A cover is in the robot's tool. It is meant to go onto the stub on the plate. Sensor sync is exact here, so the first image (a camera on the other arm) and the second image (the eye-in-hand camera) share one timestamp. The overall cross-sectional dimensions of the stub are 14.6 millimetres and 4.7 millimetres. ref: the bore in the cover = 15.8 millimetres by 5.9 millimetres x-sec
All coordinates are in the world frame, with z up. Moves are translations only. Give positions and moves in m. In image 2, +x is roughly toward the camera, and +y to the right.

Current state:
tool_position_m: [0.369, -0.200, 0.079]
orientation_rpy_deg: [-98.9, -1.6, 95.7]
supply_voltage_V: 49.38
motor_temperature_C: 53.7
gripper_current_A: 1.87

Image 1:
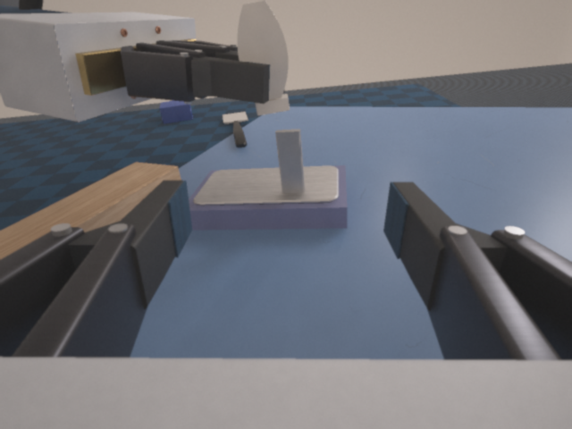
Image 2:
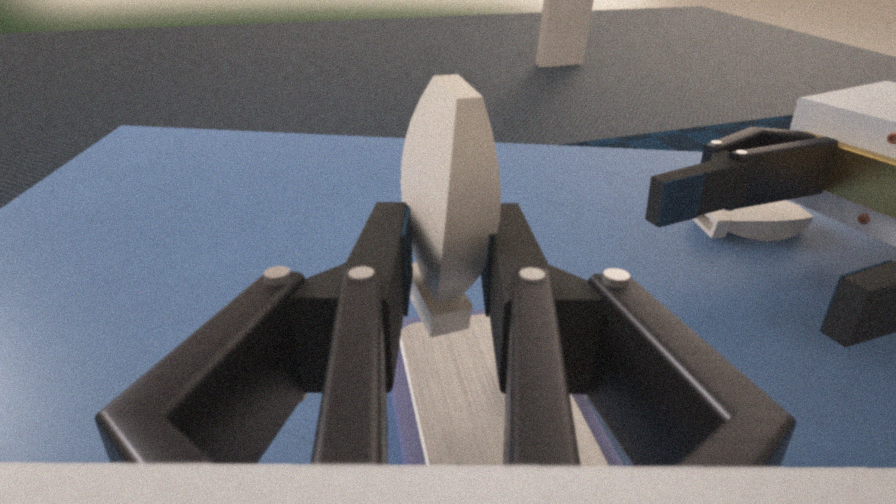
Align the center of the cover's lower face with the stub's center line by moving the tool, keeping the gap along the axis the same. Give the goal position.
[0.345, -0.171, 0.079]
